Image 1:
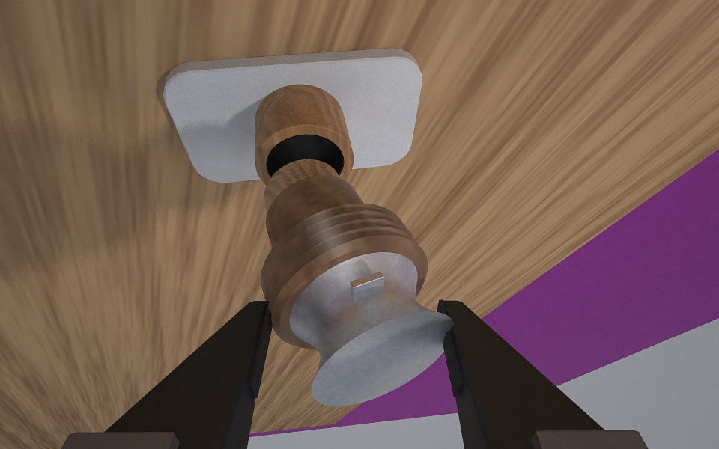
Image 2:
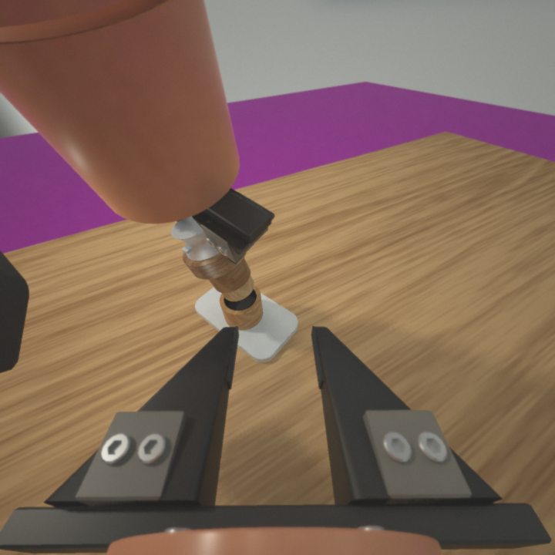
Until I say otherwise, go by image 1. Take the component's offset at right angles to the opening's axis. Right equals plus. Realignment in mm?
2 mm
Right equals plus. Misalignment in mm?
-2 mm
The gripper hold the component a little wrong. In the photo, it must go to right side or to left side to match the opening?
Right side
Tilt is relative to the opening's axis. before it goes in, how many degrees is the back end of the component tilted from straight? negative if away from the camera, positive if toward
+9°
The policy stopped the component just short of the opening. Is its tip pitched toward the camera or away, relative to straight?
Its tip is pitched away from the camera.
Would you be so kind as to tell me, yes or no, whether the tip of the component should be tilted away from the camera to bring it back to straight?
No
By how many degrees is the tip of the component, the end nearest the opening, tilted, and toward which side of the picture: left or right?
13° to the left
